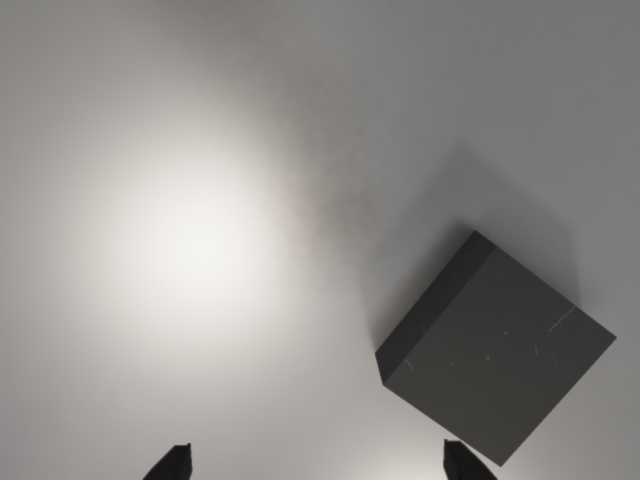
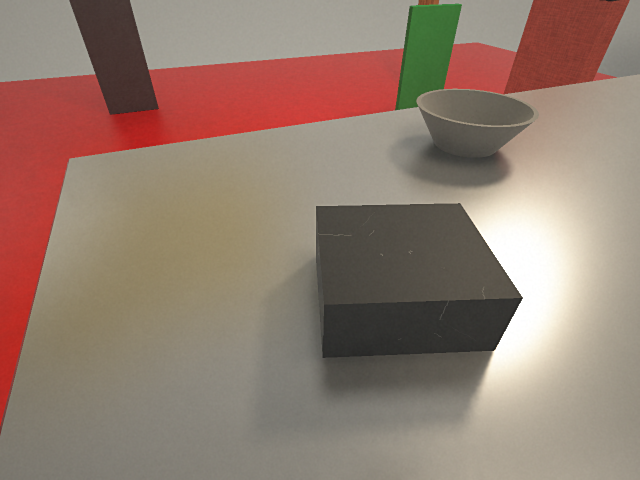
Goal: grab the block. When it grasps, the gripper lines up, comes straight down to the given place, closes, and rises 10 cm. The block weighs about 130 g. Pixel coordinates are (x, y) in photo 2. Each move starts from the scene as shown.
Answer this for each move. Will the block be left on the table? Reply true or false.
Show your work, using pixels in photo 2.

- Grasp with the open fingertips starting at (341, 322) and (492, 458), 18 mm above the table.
Way in: a finger hits the block at (334, 302).
Answer: true

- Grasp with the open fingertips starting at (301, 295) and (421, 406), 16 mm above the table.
Way in: clear.
The fingers overlap it by 16 mm from their tips.
They meet a corner or a slope.
That's too steep for friction to hold.
Answer: true
